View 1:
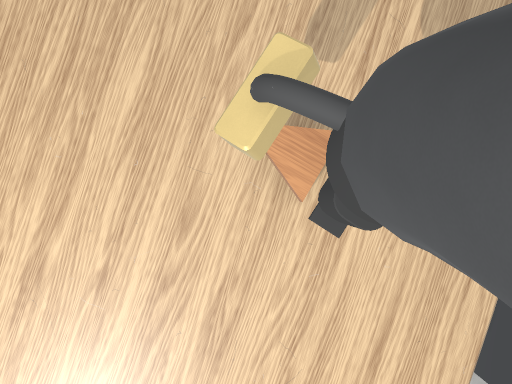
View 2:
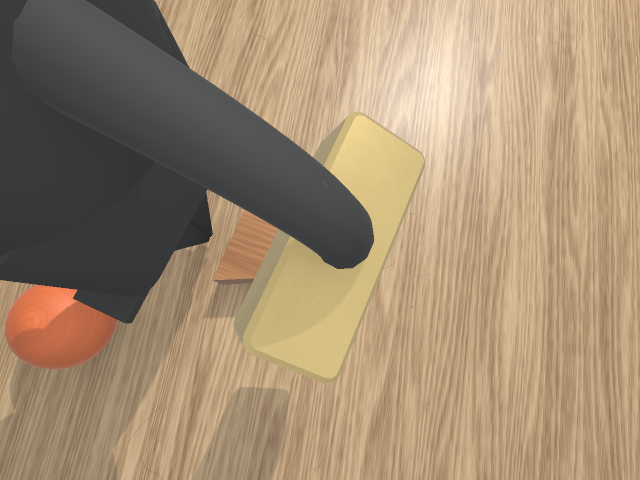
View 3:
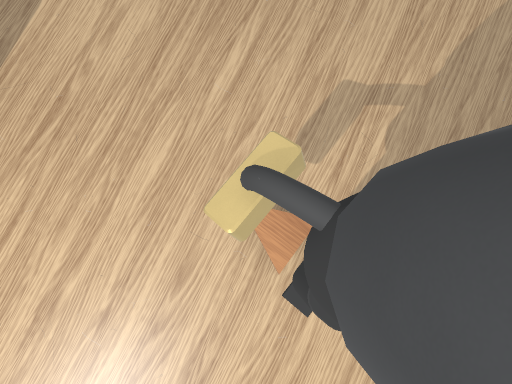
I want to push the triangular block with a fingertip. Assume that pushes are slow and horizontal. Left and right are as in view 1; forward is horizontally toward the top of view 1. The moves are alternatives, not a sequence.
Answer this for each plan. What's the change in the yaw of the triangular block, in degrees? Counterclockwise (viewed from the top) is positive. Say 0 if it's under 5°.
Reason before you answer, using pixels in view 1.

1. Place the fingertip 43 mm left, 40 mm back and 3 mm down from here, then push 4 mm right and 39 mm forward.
Center of mass: [295, 152]
Path: [287, 226] to [293, 173]
The line of the push goes through the center of mass.
The fingertip meets that side 48° from head-on, so it slides along it, and the force ends up right of the center of mass.
That turns it counterclockwise.
Answer: 22

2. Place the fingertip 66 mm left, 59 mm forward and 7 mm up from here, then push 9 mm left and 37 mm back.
Center of mass: [295, 152]
Path: [256, 88] to [244, 139]
Looking along the push, its line passes 38 mm right of the center of mass.
Pushing on the right turns it counterclockwise.
Answer: 21
